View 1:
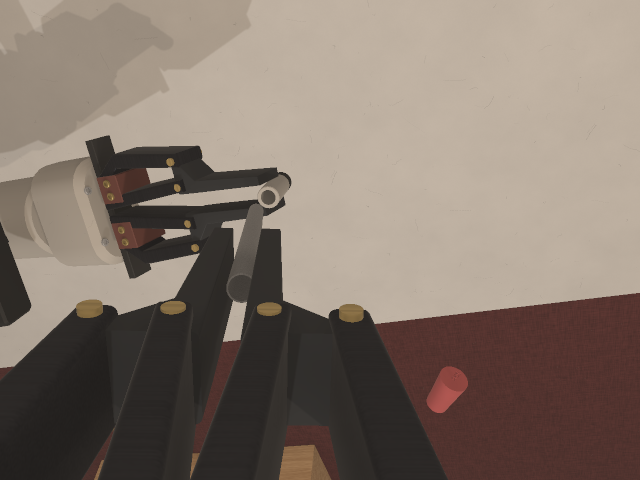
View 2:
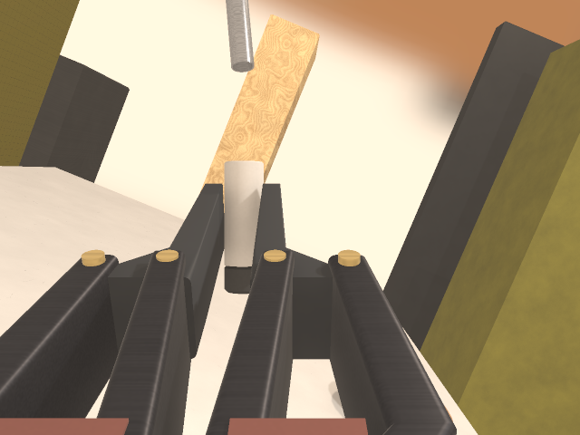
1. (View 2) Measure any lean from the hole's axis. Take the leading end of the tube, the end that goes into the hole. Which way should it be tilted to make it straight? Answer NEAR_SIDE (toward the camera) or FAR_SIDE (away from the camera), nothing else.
FAR_SIDE

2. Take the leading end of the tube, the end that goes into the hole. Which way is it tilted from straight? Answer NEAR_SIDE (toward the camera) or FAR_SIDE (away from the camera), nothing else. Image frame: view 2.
NEAR_SIDE

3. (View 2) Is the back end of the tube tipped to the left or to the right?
left

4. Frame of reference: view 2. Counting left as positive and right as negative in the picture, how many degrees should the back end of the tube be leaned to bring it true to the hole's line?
-5°
